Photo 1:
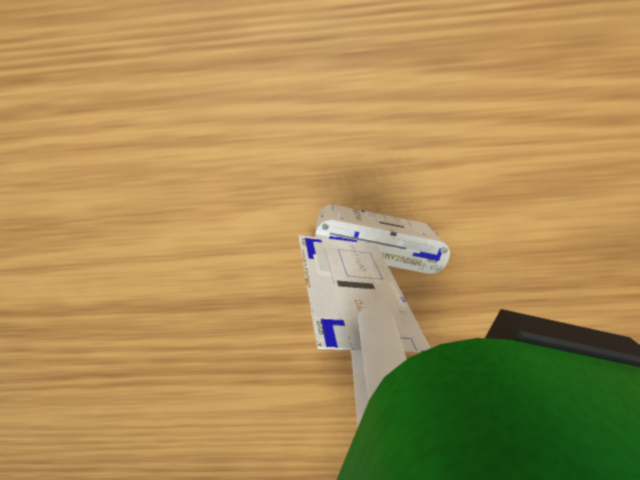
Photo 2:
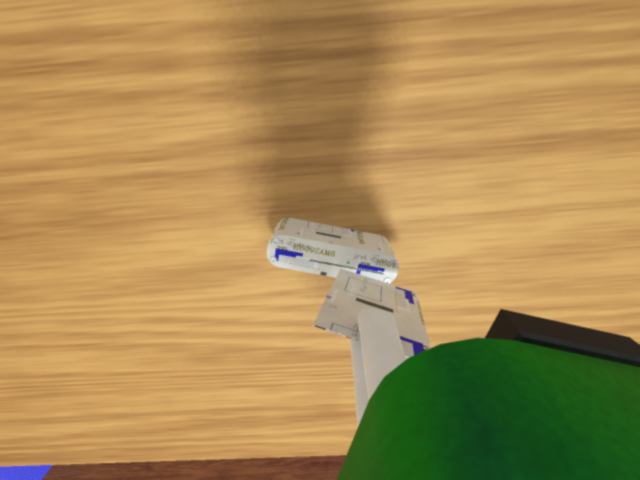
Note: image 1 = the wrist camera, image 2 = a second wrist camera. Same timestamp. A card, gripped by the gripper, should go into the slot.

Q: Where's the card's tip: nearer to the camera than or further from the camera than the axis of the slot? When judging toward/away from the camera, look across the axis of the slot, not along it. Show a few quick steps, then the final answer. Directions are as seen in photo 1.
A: Photo 1: tip at [338, 240], slot at [368, 241]
Photo 2: tip at [377, 280], slot at [347, 267]
Let g be the gap along the axis, d the offset away from photo 1's camera, and s the offset to the right in photo 1
s ≈ -19.4 mm
In photo 1 it looks -5.3 mm out along the axis: 0.4 g + 0.91 d + 0.1 s = -5.3
In photo 2 it looks 11.6 mm out along the axis: 0.47 g - 0.88 d + 0.04 s = 11.6
Solving: g = 10.7 mm, d = -8.4 mm
Answer: nearer

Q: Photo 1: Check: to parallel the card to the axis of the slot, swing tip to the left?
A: no

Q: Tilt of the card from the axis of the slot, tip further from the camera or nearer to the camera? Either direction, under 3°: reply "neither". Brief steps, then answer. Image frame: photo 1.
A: If it were straight, the card would be seen about 23° from end-on
It's seen about 36° from end-on
Its tail end leans 36 - 23 = 13° further from the camera, so its tip points nearer to the camera
Answer: nearer

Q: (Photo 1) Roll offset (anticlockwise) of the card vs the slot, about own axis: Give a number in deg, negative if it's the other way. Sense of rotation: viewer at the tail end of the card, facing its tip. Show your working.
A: Across its tip, its midline runs from [300, 235] to [374, 244]
Matched to the slot, that would run from [300, 236] to [374, 243]
So it's rolled about 2° clockwise
Answer: -2
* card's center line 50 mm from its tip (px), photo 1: [357, 292]
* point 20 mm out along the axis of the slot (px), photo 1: [371, 253]
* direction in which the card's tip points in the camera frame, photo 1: [-0.15, -0.55, 0.82]
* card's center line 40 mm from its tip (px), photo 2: [375, 303]
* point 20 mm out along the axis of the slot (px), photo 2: [348, 281]
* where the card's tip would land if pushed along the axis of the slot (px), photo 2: [375, 273]
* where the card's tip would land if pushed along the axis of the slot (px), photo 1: [338, 234]
